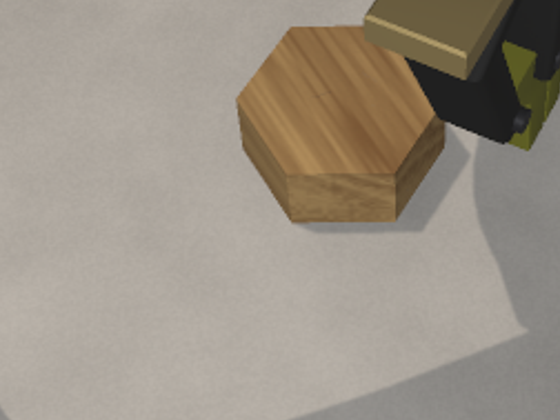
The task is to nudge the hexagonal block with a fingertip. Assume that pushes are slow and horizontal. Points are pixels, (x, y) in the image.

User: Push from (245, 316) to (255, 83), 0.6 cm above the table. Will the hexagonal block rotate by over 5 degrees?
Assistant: Yes.

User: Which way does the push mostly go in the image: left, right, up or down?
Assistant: up
